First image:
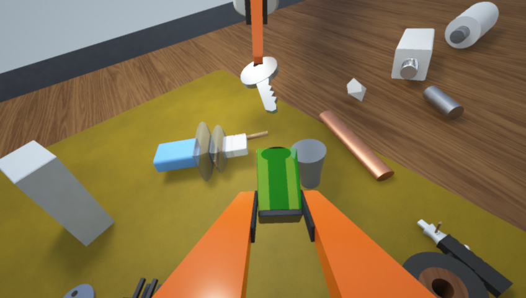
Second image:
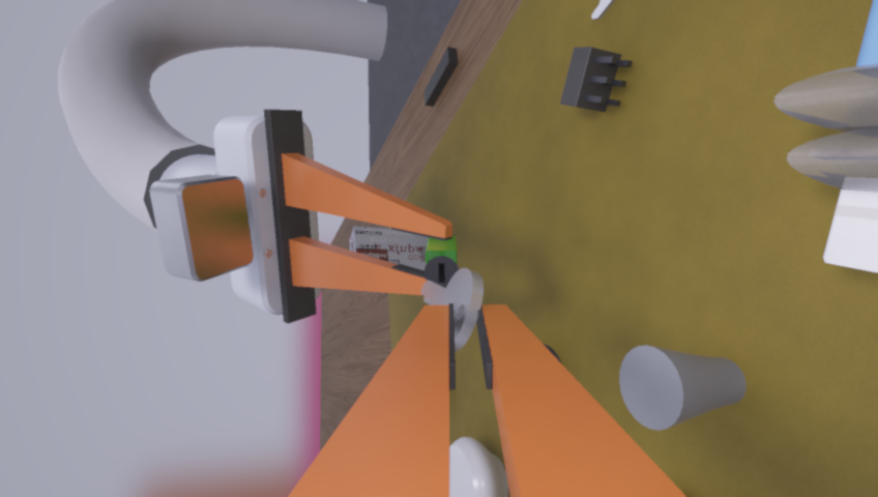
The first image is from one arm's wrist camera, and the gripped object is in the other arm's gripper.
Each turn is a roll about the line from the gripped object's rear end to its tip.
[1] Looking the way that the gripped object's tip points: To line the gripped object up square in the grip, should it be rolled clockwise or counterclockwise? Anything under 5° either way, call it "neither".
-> Counterclockwise
